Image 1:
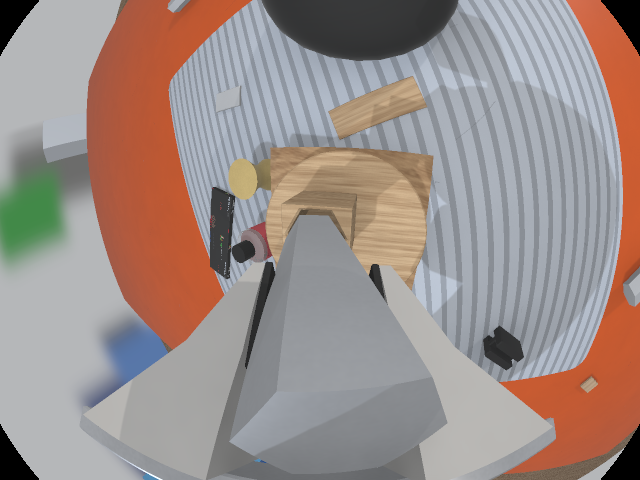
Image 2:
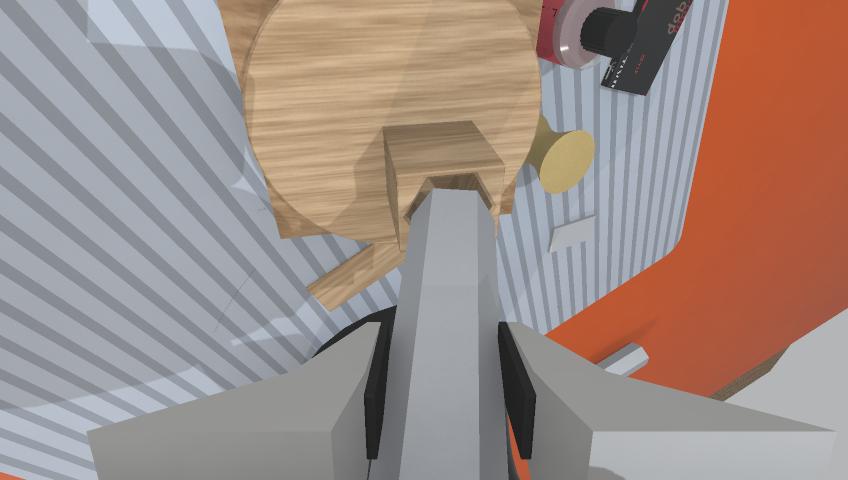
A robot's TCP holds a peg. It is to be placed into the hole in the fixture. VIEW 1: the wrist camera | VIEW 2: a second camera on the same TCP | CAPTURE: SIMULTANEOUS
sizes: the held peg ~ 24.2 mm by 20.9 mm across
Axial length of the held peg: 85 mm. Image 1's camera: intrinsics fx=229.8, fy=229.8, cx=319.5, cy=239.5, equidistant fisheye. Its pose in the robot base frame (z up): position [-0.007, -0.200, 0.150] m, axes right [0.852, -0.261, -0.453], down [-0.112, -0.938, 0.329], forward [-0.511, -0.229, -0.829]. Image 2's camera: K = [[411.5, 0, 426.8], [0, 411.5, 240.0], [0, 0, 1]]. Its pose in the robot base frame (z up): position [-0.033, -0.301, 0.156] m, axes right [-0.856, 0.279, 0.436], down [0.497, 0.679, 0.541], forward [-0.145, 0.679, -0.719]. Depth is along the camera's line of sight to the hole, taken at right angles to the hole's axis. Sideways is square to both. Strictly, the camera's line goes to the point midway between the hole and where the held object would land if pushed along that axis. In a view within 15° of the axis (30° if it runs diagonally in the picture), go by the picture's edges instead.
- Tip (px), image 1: (313, 239)
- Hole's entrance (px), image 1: (315, 236)
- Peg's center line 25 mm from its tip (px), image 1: (316, 258)
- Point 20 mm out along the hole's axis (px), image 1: (302, 255)
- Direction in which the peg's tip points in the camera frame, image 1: [-0.06, -0.25, 0.97]
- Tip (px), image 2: (453, 218)
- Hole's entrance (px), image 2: (450, 212)
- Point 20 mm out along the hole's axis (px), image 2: (469, 253)
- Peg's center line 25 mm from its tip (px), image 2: (449, 284)
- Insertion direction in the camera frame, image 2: [-0.19, -0.59, 0.78]
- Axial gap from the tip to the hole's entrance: 3.4 mm
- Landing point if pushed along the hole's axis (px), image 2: (450, 211)
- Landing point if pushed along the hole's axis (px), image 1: (315, 236)
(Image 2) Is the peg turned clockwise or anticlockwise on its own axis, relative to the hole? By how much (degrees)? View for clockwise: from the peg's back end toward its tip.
0 degrees
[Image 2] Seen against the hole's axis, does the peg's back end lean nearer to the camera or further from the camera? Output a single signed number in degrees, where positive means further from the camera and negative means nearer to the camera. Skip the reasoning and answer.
1
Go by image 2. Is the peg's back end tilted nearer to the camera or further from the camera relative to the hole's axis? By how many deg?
Further, 1 degree
